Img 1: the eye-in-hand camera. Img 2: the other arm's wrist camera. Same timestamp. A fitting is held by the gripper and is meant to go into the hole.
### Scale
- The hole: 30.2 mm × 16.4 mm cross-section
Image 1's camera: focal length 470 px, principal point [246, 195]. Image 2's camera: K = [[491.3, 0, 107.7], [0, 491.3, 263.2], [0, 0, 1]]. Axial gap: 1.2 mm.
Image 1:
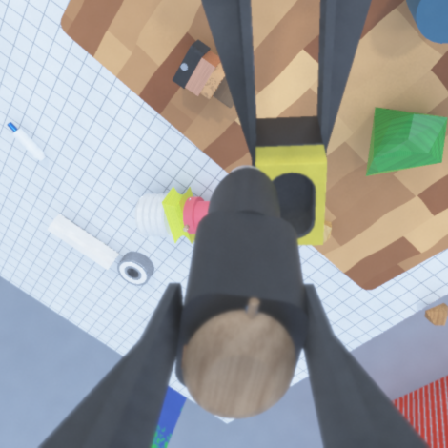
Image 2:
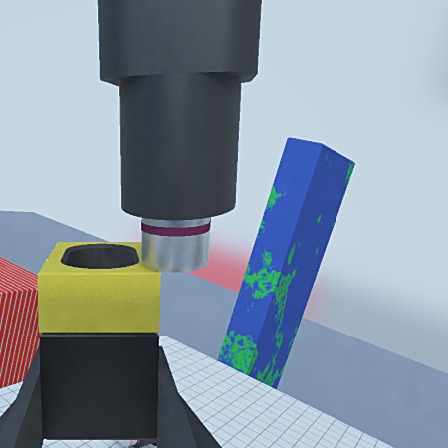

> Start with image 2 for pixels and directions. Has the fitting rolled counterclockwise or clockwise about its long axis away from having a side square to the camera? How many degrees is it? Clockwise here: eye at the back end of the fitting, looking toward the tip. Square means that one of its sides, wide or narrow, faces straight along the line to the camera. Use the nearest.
4 deg clockwise

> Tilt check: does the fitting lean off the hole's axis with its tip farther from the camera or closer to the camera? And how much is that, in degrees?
4 deg farther

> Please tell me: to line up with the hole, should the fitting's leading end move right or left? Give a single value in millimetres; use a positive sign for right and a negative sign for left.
-18.3

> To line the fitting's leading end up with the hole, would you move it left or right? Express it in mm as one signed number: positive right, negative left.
-18.3

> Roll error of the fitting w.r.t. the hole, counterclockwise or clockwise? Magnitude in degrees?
12 deg clockwise

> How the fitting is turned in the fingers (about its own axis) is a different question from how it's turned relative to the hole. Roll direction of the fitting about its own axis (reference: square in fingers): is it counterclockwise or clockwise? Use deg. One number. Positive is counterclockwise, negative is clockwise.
-9

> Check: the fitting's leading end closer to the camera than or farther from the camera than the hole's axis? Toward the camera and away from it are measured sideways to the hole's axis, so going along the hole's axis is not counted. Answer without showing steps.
closer

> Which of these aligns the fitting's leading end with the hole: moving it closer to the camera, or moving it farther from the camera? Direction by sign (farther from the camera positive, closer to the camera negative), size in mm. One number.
+5.6
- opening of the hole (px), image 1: [291, 207]
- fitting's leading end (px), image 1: [243, 196]
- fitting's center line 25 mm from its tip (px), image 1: [242, 236]
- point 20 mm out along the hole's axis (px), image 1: [294, 242]
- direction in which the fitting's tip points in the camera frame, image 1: [0.01, -0.52, 0.86]
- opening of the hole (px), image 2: [100, 254]
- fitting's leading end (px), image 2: [177, 255]
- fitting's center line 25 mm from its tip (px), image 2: [179, 144]
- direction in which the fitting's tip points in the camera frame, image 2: [0.02, 0.96, 0.28]
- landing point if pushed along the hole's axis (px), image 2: [177, 260]
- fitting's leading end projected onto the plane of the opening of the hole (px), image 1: [243, 194]

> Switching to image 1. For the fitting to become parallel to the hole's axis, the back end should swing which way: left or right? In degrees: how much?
1 deg left
